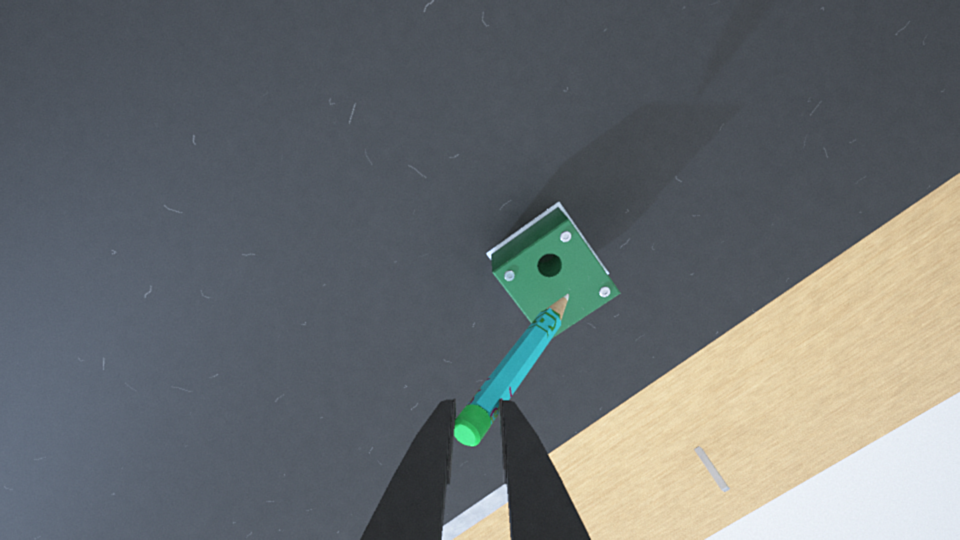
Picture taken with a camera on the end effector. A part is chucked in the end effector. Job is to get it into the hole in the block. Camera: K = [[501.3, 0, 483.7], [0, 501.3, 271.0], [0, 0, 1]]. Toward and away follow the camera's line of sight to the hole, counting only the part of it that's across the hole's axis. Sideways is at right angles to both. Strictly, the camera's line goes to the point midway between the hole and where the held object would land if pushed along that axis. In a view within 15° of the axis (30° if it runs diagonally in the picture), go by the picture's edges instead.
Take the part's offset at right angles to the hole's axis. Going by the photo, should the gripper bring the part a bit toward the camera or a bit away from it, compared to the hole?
A bit toward the camera, 12.6 mm.
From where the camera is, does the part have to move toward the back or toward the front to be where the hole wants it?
front
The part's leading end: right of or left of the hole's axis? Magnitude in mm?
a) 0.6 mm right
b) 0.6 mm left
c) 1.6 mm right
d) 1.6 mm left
c
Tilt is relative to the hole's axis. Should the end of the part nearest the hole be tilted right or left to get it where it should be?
left
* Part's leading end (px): [568, 294]
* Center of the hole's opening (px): [549, 265]
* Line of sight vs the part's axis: 35 degrees
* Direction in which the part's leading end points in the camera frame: [0.47, -0.42, 0.77]
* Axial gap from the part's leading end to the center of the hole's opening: 9.2 mm
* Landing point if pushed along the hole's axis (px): [564, 287]
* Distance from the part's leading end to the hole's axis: 12.7 mm
